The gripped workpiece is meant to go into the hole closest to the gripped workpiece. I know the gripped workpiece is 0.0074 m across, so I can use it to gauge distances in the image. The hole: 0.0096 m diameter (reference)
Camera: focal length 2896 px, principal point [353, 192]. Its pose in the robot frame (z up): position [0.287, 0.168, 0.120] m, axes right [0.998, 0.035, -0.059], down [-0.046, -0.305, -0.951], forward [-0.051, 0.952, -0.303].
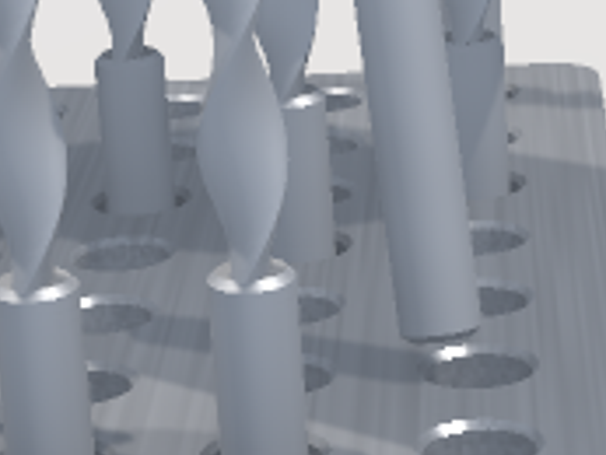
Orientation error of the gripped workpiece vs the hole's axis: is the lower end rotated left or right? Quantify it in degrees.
5° right
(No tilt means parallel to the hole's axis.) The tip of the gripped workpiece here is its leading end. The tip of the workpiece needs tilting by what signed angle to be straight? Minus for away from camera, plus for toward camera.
-12°
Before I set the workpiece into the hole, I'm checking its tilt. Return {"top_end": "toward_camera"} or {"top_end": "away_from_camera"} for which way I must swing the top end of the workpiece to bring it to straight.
{"top_end": "toward_camera"}
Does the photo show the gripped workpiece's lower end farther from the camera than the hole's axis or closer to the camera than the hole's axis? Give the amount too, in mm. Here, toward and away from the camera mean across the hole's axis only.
0.8 mm closer
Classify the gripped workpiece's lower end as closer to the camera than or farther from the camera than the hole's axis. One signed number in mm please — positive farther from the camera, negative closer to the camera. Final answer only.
-0.8
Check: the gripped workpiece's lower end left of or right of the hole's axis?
Left
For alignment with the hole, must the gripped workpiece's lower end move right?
Yes
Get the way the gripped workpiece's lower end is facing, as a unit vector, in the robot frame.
[0.09, -0.20, -0.98]
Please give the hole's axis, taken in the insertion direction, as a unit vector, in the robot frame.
[0.00, 0.00, -1.00]
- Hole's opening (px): [478, 366]
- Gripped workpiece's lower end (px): [442, 337]
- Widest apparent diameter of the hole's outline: 107 px
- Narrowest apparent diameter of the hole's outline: 39 px
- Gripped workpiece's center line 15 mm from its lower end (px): [419, 169]
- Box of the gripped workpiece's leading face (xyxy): [409, 330, 474, 344]
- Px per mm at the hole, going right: 11.3
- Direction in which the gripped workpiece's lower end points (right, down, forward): [0.14, 0.99, 0.10]
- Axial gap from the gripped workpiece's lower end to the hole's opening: 3.2 mm
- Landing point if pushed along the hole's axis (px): [443, 371]
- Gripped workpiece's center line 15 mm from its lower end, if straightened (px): [433, 174]
